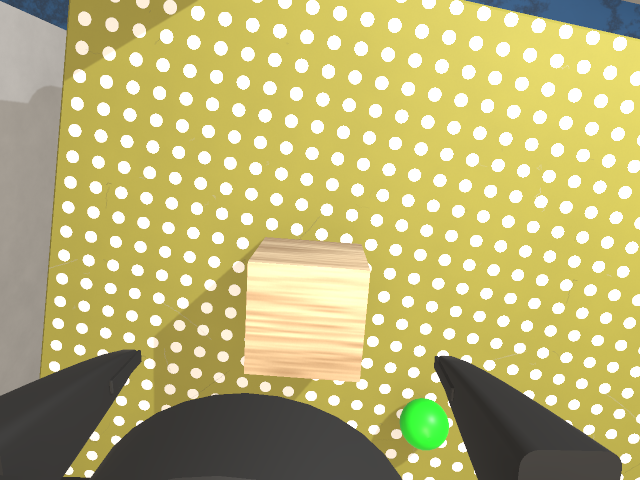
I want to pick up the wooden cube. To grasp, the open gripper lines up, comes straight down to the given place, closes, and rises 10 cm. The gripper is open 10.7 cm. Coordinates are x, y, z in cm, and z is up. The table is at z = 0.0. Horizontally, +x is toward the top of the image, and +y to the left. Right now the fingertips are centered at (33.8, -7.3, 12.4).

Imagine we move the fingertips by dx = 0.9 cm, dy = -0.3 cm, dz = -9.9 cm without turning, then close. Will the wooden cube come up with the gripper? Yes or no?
Yes

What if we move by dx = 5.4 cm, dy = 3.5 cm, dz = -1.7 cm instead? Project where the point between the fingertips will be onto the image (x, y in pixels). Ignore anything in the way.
(197, 205)

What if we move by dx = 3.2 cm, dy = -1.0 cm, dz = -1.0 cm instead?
(316, 266)

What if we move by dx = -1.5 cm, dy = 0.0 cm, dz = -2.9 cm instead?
(293, 358)

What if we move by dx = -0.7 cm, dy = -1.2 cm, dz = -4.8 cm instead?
(321, 325)

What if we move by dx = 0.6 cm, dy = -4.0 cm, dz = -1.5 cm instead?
(391, 327)

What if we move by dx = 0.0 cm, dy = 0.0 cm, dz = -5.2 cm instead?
(297, 307)

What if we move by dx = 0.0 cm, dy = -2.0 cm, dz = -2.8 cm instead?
(340, 328)

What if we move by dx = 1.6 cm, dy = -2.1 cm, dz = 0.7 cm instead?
(345, 324)
